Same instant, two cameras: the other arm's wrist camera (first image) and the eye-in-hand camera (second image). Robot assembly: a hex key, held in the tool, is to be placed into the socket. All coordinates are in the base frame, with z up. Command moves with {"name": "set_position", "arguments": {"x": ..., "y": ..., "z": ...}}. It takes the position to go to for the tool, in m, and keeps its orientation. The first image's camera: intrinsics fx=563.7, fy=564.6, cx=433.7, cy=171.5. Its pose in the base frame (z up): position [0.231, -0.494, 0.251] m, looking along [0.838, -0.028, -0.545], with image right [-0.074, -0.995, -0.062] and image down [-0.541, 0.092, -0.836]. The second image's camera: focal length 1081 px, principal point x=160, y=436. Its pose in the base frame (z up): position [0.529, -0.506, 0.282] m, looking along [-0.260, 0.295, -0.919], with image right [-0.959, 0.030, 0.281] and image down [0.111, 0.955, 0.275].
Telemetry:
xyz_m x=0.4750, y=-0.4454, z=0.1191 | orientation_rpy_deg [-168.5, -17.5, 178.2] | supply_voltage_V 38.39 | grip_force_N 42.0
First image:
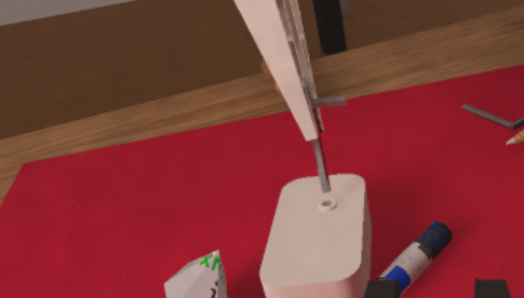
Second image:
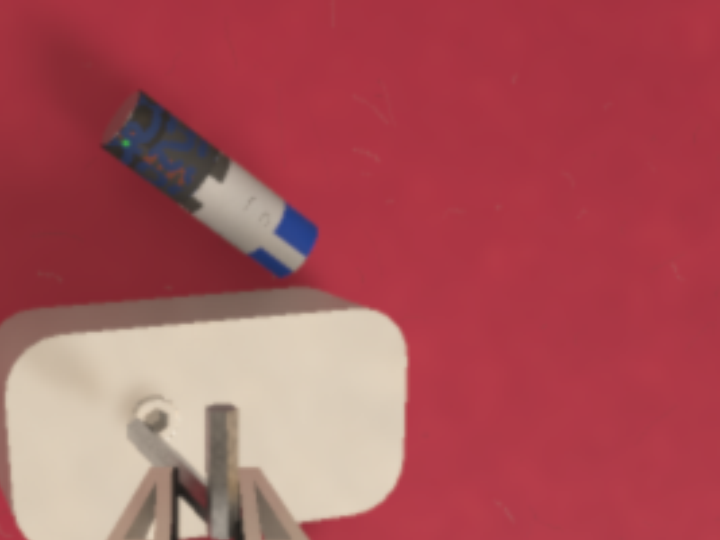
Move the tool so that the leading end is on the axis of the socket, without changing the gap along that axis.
{"name": "set_position", "arguments": {"x": 0.4698, "y": -0.4454, "z": 0.1191}}
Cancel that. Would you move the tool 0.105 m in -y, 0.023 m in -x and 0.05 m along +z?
{"name": "set_position", "arguments": {"x": 0.4520, "y": -0.5504, "z": 0.1691}}
